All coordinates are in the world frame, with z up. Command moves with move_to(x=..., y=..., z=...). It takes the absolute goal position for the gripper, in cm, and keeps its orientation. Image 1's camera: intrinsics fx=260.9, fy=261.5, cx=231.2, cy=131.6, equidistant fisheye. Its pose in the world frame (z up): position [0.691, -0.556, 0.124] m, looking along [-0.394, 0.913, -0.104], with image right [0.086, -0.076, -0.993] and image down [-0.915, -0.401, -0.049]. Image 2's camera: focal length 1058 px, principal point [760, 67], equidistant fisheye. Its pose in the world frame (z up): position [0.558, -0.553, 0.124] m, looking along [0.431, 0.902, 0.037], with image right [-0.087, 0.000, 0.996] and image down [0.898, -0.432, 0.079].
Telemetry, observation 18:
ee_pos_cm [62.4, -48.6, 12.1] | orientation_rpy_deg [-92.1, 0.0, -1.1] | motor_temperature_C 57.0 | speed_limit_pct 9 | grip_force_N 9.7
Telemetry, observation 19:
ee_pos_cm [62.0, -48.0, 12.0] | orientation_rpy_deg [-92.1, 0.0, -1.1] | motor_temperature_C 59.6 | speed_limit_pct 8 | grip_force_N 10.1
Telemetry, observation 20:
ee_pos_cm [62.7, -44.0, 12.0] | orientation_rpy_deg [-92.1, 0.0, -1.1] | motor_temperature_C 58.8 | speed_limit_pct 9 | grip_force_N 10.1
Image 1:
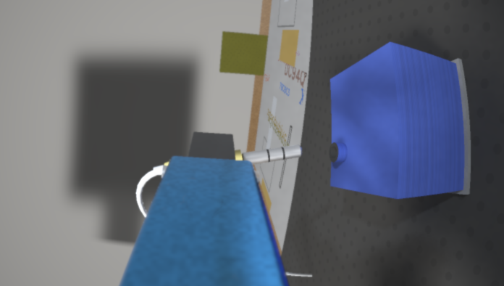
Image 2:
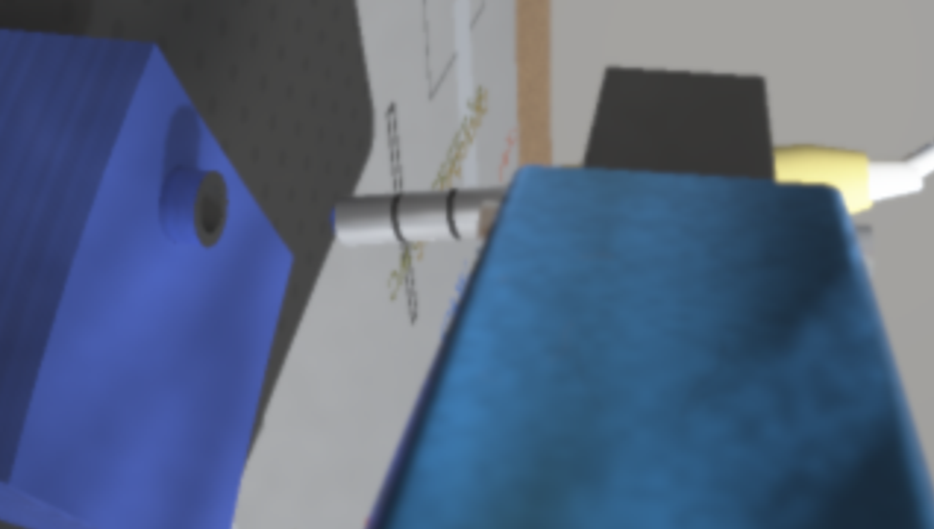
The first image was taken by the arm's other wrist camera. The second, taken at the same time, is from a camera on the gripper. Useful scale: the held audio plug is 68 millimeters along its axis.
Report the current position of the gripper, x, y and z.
[62.7, -44.0, 12.0]
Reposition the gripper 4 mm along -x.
move_to(x=62.3, y=-44.0, z=12.0)
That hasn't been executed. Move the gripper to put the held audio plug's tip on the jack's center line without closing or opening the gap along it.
move_to(x=62.7, y=-44.1, z=12.0)
